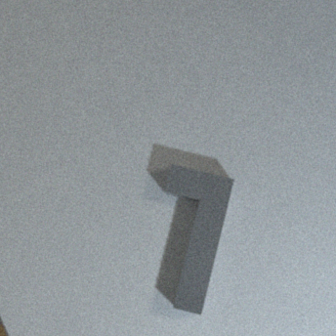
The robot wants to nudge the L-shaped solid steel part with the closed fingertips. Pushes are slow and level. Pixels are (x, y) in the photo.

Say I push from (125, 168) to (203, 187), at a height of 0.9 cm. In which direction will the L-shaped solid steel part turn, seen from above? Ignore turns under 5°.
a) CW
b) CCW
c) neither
a
